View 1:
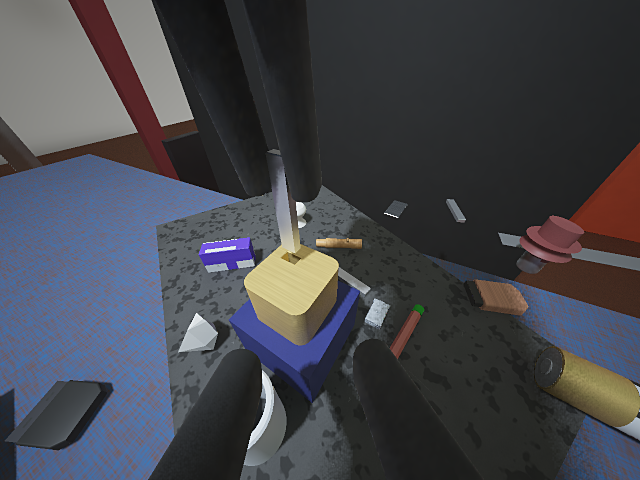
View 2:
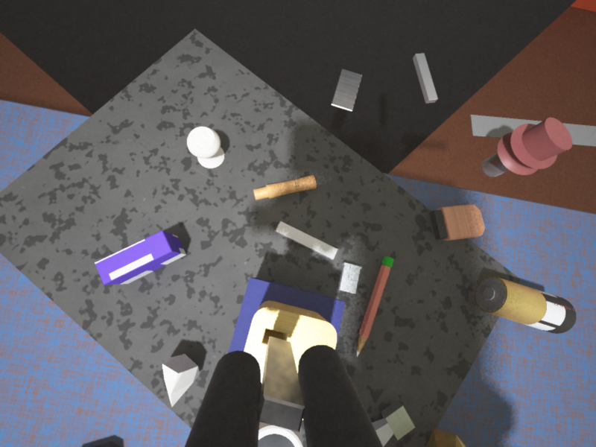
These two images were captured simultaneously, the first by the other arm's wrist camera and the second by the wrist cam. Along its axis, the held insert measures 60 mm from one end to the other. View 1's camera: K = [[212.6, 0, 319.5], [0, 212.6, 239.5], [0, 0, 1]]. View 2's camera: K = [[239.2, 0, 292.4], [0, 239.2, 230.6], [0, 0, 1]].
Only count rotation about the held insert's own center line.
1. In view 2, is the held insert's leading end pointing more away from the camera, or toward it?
Away

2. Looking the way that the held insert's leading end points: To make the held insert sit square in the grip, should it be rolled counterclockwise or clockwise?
Counterclockwise

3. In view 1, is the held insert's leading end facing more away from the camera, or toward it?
Away
